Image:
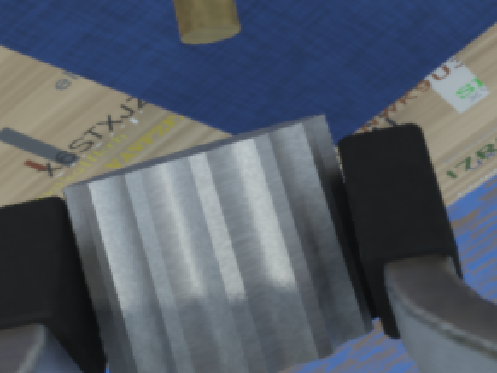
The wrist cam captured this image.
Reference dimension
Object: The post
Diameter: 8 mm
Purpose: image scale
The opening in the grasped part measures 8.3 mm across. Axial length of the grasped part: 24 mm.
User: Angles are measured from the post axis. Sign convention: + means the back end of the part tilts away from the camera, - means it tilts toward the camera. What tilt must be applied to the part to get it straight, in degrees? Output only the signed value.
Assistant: -11
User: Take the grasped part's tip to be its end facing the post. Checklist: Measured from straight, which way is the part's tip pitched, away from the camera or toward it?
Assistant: The tip is pitched 11° toward the camera.
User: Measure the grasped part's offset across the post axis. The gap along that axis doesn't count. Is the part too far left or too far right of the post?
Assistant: left
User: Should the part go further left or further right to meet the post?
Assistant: right
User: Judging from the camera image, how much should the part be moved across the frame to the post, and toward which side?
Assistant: 5.1 mm toward the right
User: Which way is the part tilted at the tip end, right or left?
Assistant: Left
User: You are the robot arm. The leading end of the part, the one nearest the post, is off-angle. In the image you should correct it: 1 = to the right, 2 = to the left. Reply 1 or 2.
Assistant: 1
